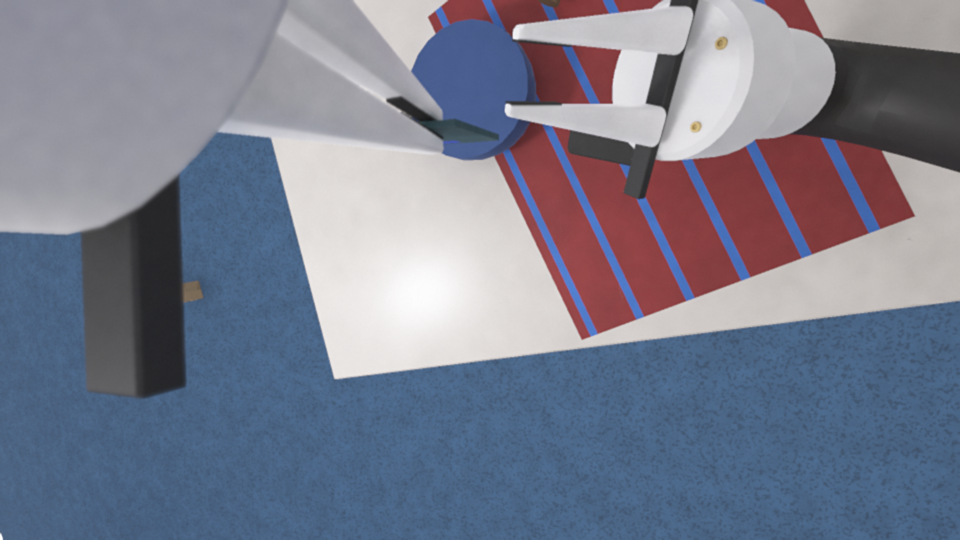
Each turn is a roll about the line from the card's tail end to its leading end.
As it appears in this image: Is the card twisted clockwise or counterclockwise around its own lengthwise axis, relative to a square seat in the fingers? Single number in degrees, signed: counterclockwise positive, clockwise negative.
-4
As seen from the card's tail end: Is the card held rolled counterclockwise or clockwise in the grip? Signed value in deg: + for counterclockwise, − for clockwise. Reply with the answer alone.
-4
